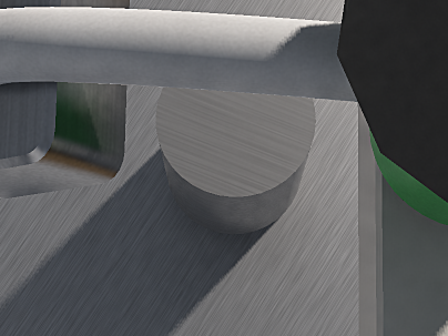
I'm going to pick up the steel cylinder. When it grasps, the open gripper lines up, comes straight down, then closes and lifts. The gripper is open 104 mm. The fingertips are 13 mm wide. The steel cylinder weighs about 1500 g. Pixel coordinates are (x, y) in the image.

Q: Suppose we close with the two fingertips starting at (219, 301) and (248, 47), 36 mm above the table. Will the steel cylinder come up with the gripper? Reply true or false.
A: true
